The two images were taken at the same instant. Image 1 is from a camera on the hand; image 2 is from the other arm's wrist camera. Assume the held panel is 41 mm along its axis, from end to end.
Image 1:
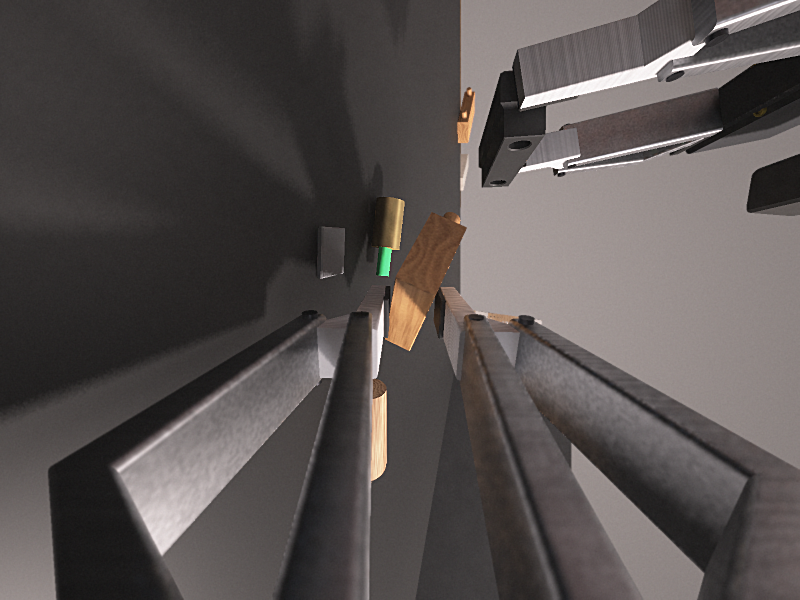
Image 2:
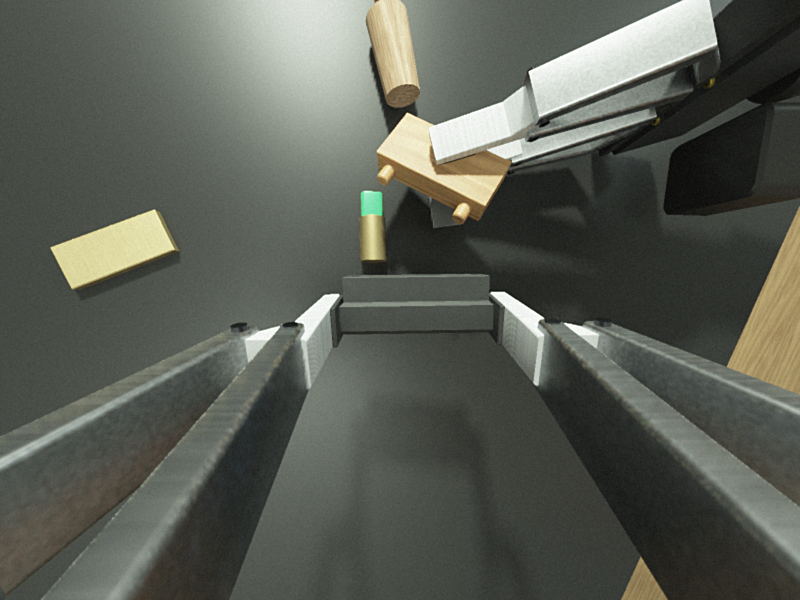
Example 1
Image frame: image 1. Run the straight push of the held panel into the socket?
No. Swing the held panel's rear end 18° right and 36° to the far side, pivoting on its leading end. Twist it 7° counterclockwise, as seen from its rear end. Move the held panel 30.6 mm right and 6.9 mm to the far side. Then push it straight in.
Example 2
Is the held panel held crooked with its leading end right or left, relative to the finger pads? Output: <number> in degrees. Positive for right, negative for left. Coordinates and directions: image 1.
+24
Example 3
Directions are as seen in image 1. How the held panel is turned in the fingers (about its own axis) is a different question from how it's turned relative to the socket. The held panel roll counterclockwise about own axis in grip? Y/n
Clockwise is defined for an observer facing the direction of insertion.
no
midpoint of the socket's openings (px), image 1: (506, 167)
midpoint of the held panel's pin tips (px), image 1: (440, 250)
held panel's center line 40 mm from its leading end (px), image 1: (404, 320)
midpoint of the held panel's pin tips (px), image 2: (419, 200)
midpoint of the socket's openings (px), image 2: (415, 275)
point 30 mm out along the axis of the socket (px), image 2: (414, 203)
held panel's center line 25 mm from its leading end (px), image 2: (442, 166)
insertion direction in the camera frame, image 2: [0.01, 0.99, 0.13]
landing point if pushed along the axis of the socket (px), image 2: (419, 272)
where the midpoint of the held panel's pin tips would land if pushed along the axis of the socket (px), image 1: (439, 168)
